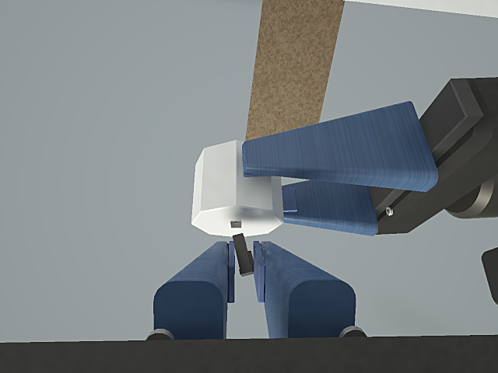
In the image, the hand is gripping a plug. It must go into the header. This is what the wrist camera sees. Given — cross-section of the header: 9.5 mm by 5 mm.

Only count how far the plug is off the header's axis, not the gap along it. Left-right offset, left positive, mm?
-1 mm

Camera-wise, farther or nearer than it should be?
Nearer

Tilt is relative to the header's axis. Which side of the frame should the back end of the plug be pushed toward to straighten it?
Left

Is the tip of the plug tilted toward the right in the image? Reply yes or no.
no
